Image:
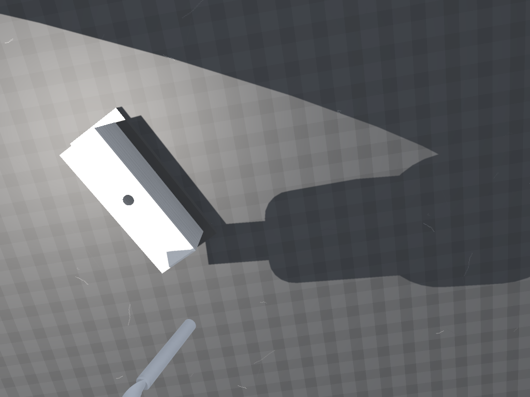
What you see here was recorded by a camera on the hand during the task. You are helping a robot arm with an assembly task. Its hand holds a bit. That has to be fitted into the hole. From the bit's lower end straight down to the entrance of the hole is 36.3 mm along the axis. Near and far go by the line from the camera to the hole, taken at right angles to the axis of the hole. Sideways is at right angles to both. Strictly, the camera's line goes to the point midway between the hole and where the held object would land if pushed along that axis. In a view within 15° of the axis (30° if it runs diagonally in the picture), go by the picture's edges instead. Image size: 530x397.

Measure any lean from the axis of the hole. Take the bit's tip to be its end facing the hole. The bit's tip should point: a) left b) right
a
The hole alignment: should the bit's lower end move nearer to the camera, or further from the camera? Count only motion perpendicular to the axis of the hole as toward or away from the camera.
nearer
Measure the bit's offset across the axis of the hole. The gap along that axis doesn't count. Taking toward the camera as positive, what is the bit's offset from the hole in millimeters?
-12 mm
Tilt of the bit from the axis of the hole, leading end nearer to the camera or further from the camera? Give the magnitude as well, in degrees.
10° nearer
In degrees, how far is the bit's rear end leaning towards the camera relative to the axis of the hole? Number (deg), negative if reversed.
-10
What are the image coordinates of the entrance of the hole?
(128, 200)
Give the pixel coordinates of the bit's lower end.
(190, 323)
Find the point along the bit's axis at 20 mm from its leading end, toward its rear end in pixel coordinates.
(159, 362)
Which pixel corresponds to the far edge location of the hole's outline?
(125, 204)
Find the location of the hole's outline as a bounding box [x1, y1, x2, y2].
[122, 194, 134, 205]
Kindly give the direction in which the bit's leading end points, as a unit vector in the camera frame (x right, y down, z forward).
[0.29, -0.29, 0.91]
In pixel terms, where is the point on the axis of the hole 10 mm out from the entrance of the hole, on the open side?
(119, 207)
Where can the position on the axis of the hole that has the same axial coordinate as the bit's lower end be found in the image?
(90, 233)
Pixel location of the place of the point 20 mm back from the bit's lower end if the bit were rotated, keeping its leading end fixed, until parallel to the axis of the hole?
(178, 364)
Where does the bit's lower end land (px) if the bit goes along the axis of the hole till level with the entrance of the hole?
(205, 273)
